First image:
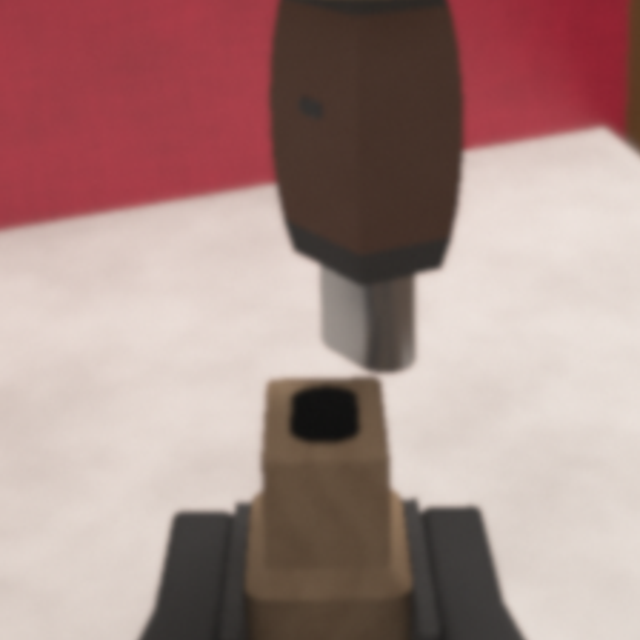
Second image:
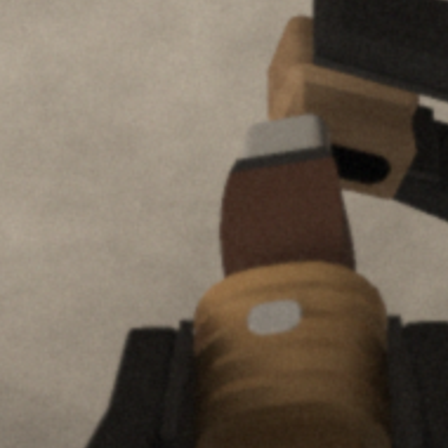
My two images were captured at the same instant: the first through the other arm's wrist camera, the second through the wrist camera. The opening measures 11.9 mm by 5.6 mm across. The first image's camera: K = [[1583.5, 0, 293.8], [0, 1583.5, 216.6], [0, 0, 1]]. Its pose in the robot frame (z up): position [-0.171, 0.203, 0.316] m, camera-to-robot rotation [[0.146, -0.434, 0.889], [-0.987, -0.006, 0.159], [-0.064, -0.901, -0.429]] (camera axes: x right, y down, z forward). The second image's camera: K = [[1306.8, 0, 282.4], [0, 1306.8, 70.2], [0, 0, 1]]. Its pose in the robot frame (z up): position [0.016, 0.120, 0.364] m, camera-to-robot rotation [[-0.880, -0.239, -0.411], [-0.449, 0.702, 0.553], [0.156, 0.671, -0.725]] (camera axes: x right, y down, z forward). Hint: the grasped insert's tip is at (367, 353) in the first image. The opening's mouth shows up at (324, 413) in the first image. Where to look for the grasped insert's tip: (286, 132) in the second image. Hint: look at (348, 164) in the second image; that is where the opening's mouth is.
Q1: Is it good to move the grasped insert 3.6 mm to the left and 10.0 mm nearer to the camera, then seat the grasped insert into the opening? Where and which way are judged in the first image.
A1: Not yet. Roll the grasped insert 30° clockwise, as seen from its back end. Then make that move, and push it straight in.
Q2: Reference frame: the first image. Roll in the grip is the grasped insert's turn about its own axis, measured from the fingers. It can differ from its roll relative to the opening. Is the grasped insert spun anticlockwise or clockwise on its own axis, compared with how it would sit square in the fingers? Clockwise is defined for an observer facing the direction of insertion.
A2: anticlockwise
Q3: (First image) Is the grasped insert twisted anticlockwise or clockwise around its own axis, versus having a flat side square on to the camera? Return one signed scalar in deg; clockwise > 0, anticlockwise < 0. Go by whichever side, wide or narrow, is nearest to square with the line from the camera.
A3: -31
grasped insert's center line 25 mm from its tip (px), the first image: (363, 63)
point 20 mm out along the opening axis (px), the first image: (319, 169)
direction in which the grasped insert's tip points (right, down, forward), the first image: [0.03, 0.96, 0.28]
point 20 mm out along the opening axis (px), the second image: (357, 275)
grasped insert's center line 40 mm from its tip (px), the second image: (291, 380)
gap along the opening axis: 1.2 mm
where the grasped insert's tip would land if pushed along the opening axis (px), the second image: (286, 126)
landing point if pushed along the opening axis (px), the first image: (367, 366)
